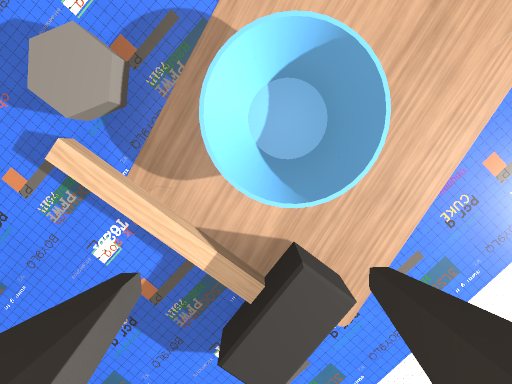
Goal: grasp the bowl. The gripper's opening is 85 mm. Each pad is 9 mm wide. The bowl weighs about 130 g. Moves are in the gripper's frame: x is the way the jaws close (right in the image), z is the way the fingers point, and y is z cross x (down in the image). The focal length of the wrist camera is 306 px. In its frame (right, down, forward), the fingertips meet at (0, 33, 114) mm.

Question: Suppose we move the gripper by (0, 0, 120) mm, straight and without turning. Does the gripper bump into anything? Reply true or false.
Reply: false

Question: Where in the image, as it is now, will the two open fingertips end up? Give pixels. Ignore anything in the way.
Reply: (198, 211) and (309, 208)

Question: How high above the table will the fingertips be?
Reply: 59 mm

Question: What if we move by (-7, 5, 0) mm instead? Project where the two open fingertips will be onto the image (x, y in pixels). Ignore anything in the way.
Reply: (123, 296) and (349, 290)

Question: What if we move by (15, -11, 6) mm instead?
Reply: (184, 246) and (403, 241)

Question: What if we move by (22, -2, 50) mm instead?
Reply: (216, 235) and (374, 231)

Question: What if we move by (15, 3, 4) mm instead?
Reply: (183, 282) and (403, 277)
